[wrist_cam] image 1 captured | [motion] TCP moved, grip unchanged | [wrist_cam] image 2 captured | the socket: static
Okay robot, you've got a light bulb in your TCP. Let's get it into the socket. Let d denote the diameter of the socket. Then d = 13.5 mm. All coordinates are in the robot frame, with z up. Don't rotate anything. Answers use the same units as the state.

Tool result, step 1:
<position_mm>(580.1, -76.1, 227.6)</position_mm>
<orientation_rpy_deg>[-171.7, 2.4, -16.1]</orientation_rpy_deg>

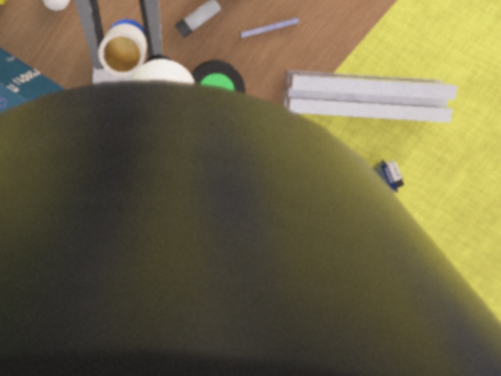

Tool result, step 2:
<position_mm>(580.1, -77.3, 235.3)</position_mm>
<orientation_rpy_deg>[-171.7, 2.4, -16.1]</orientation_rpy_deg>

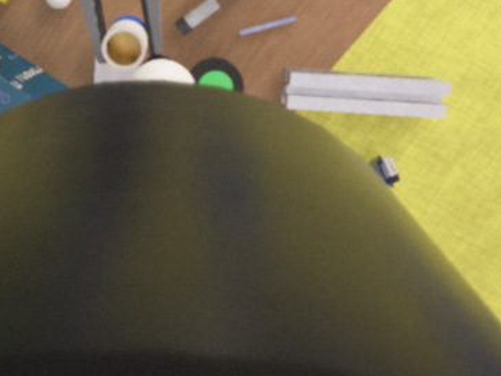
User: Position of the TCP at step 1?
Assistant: (580.1, -76.1, 227.6)
